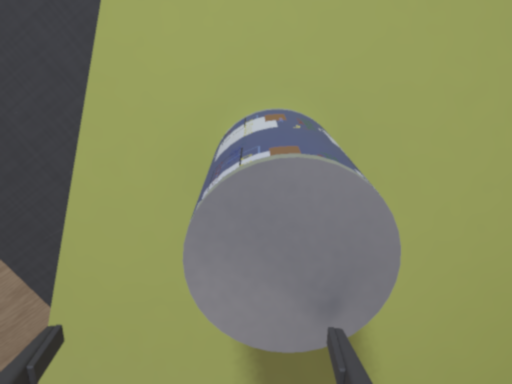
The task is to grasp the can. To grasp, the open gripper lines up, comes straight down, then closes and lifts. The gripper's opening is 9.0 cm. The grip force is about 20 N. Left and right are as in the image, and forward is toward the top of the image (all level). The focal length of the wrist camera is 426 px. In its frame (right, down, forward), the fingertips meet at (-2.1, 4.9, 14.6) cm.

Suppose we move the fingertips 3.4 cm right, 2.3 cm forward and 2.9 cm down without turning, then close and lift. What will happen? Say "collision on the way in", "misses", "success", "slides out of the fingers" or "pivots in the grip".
success
